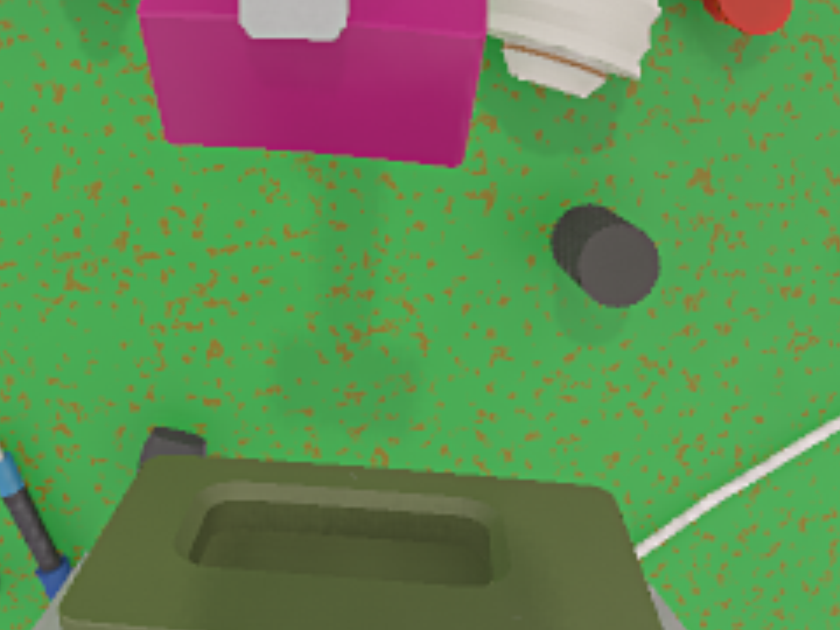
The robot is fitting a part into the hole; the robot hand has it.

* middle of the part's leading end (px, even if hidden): (318, 113)
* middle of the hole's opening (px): (344, 529)
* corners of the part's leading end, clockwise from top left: (189, 70), (464, 91), (459, 168), (166, 144)
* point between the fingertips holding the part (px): (313, 30)
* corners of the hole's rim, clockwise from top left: (212, 485), (488, 505), (497, 580), (181, 556)
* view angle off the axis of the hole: 60.1°
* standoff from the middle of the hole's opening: 55 mm
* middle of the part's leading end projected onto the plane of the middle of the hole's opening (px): (309, 510)
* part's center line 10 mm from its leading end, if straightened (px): (320, 33)
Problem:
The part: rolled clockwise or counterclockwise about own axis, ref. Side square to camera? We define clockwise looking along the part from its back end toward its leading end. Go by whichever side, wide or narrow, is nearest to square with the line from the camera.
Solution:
clockwise
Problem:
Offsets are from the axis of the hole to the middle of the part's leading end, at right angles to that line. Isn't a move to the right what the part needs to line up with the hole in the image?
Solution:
Yes
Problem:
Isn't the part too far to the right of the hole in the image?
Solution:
No
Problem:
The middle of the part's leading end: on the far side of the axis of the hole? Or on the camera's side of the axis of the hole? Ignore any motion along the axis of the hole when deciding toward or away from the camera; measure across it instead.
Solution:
far side
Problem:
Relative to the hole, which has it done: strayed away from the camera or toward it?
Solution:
away
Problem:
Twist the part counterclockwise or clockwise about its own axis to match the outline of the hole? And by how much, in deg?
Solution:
counterclockwise, 1.2°
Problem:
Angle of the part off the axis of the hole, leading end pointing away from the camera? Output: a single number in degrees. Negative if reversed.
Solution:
41.0
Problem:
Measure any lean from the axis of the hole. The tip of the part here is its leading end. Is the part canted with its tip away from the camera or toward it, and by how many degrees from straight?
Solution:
Tip away from the camera, 41.0°
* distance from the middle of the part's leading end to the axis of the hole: 7 mm
